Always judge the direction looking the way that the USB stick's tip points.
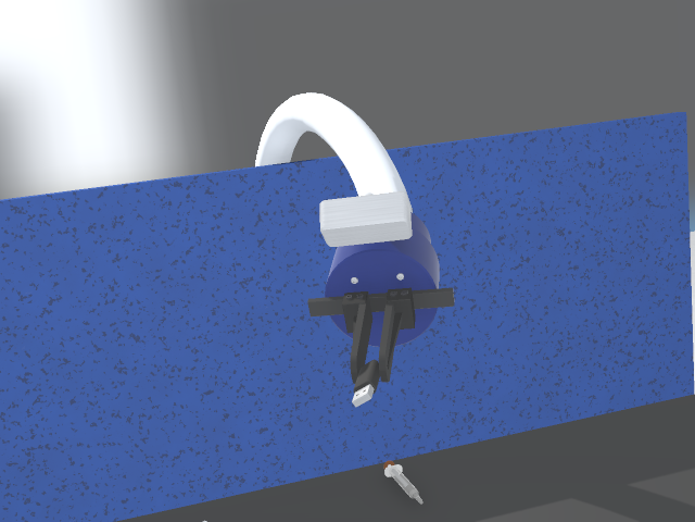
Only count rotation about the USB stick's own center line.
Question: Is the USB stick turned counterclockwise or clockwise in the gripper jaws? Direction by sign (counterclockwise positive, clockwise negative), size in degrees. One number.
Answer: -28
